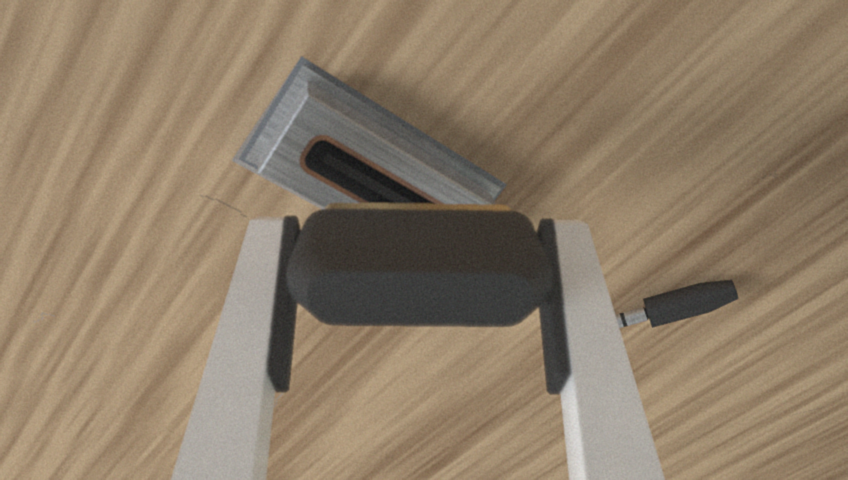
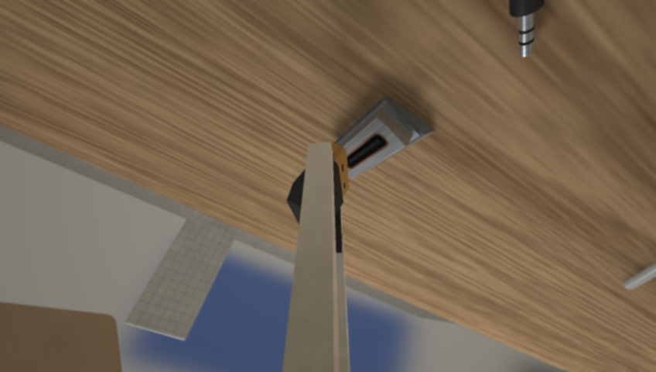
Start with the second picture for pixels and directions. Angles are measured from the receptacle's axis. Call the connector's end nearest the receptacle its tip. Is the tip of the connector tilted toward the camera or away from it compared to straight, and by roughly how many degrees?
Toward the camera, 9°
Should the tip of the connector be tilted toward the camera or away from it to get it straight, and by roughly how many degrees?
Away from the camera, 9°
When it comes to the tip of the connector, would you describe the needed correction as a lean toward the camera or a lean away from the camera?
Away
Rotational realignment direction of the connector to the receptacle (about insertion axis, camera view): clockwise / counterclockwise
clockwise
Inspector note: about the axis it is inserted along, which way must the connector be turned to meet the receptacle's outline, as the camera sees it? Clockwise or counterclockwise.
clockwise
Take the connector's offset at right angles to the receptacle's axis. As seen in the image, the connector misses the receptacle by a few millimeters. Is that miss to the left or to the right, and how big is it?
To the left, 3.5 mm
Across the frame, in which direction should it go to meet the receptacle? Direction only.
right
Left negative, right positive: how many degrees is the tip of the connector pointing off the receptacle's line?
2°
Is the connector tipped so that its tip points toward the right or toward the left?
Its tip points toward the right.
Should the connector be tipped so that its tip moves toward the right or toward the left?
Its tip should move toward the left.
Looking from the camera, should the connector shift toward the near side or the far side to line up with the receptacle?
Far side
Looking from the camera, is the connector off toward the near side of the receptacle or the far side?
Near side
